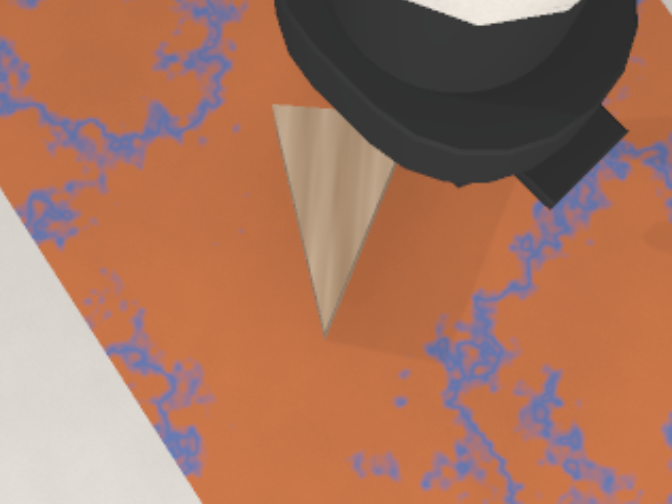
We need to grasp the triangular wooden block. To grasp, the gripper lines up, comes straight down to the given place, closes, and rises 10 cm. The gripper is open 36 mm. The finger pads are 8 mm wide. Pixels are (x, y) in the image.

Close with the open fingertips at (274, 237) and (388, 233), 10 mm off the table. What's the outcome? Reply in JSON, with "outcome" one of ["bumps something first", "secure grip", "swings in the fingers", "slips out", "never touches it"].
{"outcome": "secure grip"}
